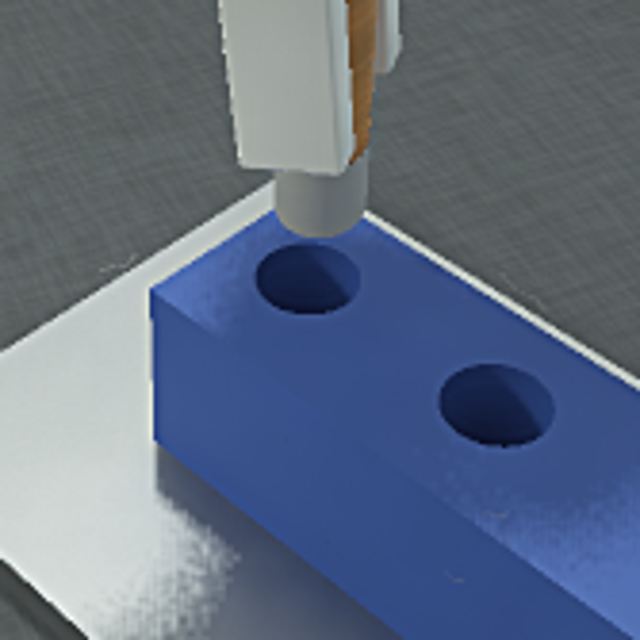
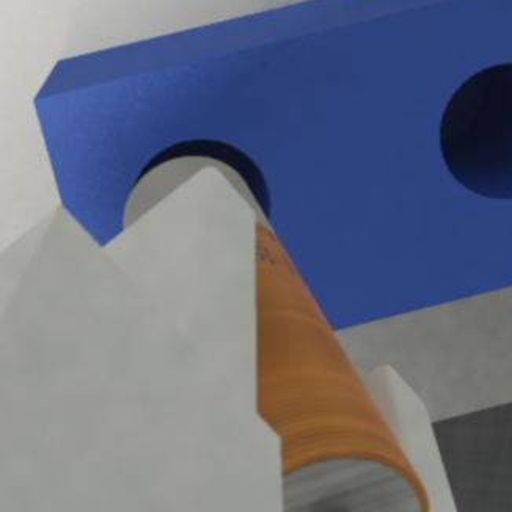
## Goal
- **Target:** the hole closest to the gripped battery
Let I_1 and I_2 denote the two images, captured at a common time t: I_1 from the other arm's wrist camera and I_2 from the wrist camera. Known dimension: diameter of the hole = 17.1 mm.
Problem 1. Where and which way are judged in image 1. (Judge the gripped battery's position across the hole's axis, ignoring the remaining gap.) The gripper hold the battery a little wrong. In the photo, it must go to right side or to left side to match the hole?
Left side
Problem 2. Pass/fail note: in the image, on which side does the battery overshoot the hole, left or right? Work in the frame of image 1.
Right
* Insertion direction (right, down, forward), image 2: [-0.09, -0.20, 0.98]
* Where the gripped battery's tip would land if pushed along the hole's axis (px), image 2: (184, 186)
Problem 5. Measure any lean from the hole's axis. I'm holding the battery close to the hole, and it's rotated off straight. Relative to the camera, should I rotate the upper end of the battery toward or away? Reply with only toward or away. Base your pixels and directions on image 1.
away
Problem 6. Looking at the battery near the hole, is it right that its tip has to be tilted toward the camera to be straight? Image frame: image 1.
Yes
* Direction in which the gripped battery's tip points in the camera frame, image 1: [0.11, 0.44, 0.89]
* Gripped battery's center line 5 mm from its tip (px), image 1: (320, 181)
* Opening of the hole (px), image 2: (200, 207)
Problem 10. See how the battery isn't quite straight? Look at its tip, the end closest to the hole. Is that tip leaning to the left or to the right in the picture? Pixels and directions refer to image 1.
Right
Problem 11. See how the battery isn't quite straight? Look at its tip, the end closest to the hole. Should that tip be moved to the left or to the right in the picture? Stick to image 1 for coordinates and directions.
Left
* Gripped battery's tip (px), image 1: (320, 203)
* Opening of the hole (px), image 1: (307, 278)
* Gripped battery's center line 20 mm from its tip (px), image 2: (227, 308)
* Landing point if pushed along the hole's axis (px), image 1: (314, 265)
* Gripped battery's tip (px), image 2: (188, 216)
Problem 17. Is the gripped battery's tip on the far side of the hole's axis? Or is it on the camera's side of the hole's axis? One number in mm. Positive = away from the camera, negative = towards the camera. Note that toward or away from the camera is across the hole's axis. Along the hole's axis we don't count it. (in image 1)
3
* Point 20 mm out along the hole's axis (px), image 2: (211, 260)
